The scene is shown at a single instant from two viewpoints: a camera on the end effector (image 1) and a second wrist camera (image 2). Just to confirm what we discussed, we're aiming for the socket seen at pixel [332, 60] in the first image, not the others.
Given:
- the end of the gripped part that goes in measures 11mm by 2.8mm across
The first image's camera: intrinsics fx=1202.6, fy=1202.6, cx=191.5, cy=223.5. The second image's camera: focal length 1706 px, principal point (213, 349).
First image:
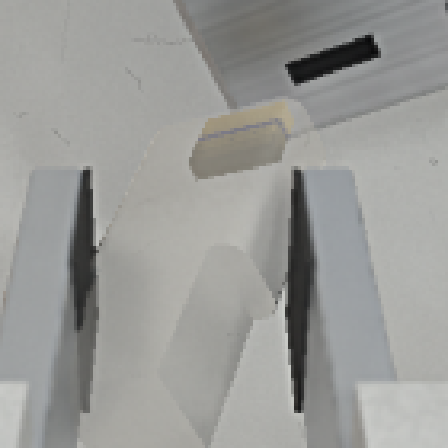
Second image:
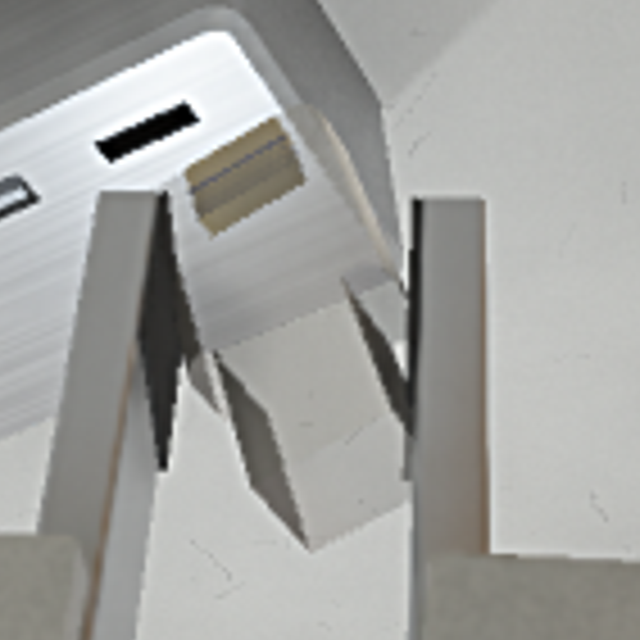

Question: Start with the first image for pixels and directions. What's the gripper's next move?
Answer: Swing the gripped part's tail end 9° right and 5° closer to the camera, pivoting on its tip. Shift the gripped part 9 mm right and 4 mm closer to the camera. Then push it straight in.
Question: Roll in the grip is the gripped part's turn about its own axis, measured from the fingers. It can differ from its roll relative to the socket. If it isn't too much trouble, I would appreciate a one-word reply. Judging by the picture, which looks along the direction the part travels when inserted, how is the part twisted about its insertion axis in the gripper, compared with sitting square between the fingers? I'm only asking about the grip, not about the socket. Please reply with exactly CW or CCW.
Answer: CCW
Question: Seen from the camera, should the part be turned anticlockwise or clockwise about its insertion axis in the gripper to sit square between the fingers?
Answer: Clockwise
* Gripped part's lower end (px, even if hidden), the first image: (251, 118)
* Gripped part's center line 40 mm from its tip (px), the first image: (149, 358)
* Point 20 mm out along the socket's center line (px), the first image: (325, 150)
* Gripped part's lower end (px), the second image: (235, 150)
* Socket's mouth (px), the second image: (146, 132)
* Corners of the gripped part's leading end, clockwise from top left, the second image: (185, 167), (272, 115), (284, 132), (198, 184)
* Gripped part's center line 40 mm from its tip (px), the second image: (327, 419)
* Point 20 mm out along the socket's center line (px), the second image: (148, 262)
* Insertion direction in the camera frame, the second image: [-0.03, -0.73, 0.68]
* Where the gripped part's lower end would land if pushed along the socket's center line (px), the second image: (231, 97)
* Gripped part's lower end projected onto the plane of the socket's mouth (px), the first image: (257, 82)
